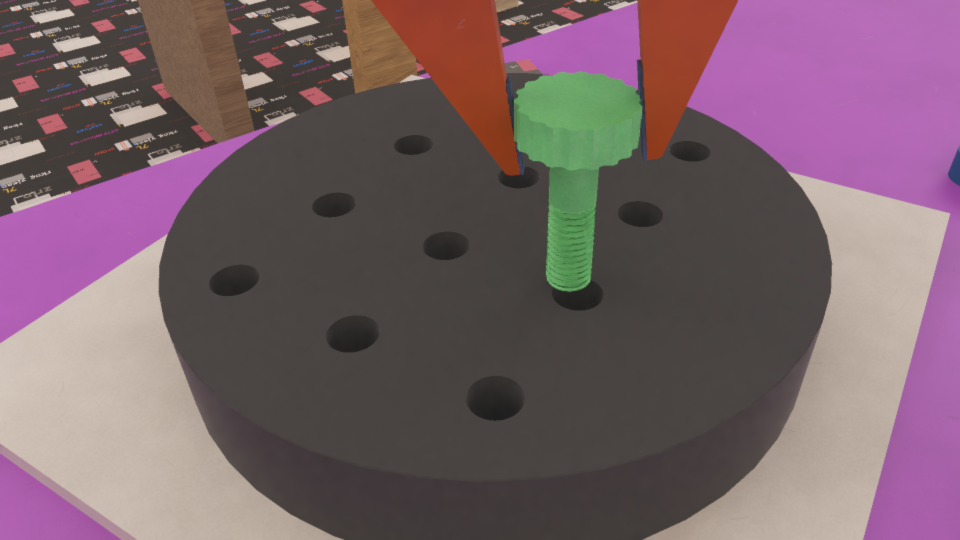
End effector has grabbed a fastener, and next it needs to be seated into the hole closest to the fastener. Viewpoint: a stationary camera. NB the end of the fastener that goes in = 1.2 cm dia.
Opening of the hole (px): [577, 293]
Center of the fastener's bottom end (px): [568, 278]
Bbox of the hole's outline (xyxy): [552, 277, 603, 310]
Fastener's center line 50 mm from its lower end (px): [577, 108]
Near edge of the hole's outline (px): [576, 310]
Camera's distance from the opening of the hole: 20.7 cm
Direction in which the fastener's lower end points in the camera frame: [0.03, 0.78, 0.62]
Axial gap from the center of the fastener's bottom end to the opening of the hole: 2.0 mm
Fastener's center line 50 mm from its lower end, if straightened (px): [577, 108]
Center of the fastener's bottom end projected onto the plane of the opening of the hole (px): [567, 283]

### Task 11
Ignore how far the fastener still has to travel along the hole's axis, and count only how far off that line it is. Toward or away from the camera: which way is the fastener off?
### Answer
Away from the camera

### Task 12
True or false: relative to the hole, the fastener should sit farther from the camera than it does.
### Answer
False

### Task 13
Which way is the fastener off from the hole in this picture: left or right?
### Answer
left
